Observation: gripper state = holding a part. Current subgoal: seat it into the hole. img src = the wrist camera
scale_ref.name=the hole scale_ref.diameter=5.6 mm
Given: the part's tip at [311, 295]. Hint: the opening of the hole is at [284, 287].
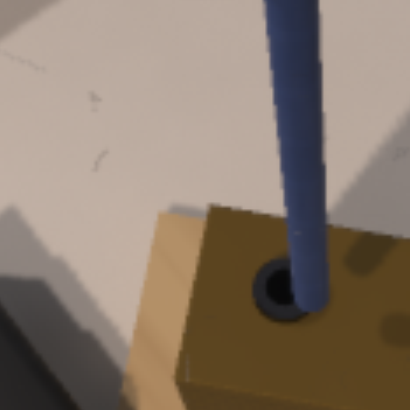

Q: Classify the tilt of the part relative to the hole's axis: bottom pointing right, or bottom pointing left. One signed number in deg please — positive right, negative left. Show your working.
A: Bottom at [311, 295]
50 mm back along its center line: [302, 156]
If it were straight, that would be at [302, 156]
The difference has a component of 0.0 px left
At about 9.03 px/mm, that's 0.0 / 9.03 = 0.0 mm
Its rear end leans asin(0.0 / 50) = 0° that way
=> 0

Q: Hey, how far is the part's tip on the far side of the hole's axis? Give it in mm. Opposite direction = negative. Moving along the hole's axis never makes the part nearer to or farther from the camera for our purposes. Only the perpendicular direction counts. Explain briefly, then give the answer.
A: Bottom at [311, 295], hole at [284, 287]
Gap along the axis ≈ 8.8 mm
Pushed straight in, it lands at [313, 314]
Its miss has a component of 29.5 px toward the camera
Scale that way ≈ 6.67 px/mm
Offset = 29.5 / 6.67 = 4.4 mm
=> -4.4
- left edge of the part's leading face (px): [293, 297]
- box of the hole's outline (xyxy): [265, 268, 303, 305]
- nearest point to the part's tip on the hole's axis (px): [282, 267]
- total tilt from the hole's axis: 0 degrees
